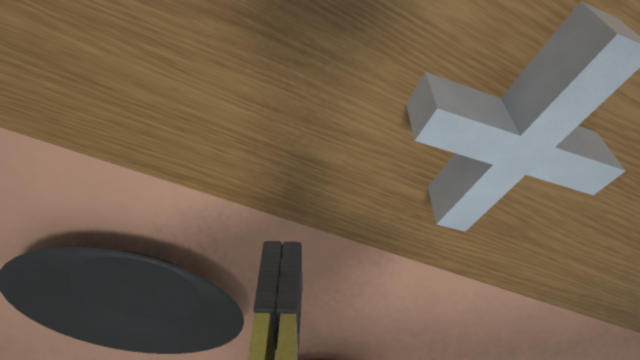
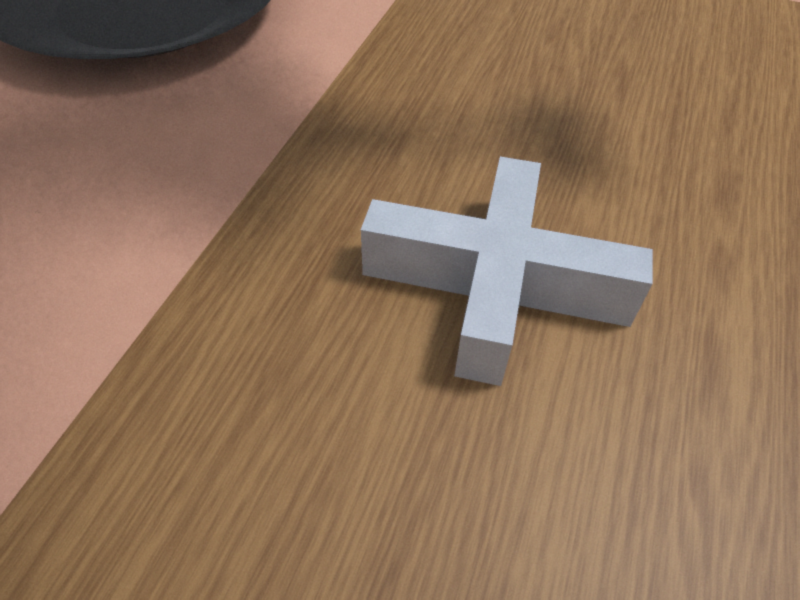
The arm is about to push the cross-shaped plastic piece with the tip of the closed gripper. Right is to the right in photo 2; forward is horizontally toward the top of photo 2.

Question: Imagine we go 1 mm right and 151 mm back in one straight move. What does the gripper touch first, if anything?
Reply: Nothing
